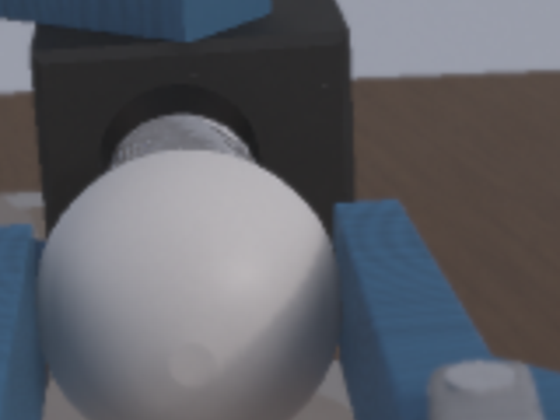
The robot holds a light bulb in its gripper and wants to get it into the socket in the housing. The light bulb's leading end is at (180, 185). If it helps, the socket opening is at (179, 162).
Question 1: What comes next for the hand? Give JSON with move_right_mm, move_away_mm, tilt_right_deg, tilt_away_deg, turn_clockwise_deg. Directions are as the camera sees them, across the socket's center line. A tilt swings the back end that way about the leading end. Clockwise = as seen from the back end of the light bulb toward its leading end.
{"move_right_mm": 0.0, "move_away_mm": 0.0, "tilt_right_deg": 0, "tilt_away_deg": 0, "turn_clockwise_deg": 0}
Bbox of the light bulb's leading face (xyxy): [110, 117, 251, 251]
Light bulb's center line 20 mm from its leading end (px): (185, 247)
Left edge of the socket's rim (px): (99, 167)
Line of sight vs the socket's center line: 17°
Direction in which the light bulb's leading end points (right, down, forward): [-0.01, -0.33, 0.94]
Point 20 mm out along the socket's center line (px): (183, 220)
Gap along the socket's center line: 8.3 mm
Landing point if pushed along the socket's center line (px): (179, 162)
